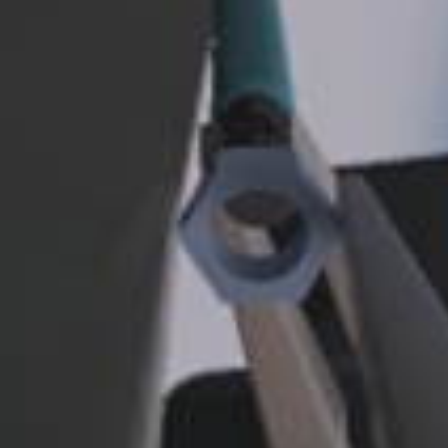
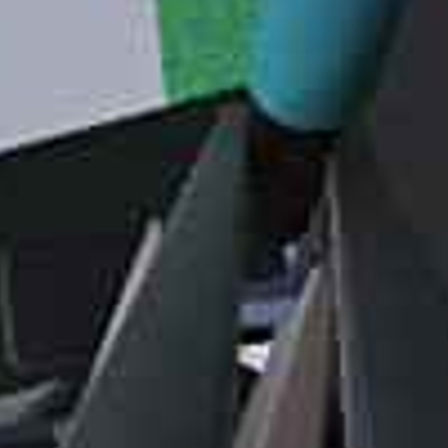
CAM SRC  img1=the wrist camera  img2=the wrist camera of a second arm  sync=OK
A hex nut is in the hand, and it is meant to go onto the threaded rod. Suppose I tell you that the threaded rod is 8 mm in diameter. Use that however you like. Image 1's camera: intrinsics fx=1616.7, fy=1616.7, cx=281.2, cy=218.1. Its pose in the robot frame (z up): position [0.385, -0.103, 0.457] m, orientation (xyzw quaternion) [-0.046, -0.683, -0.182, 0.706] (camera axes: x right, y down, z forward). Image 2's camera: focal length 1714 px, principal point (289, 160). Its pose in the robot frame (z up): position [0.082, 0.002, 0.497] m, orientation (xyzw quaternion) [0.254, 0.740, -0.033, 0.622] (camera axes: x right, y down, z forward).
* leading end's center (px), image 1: (258, 212)
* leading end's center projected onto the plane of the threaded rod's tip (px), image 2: (267, 186)

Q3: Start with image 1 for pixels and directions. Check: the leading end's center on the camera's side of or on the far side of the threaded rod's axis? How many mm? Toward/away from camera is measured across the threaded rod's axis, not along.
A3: 3 mm to the camera's side
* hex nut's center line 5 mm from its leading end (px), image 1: (259, 230)
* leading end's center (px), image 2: (252, 241)
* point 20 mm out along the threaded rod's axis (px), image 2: (248, 289)
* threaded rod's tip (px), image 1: (257, 194)
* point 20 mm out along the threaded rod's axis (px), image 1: (261, 262)
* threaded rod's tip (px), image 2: (270, 212)
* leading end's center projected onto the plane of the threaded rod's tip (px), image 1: (256, 169)
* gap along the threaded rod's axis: 14 mm
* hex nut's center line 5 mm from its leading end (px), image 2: (247, 260)

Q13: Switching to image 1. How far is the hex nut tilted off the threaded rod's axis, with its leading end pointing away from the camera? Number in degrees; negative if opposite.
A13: 0
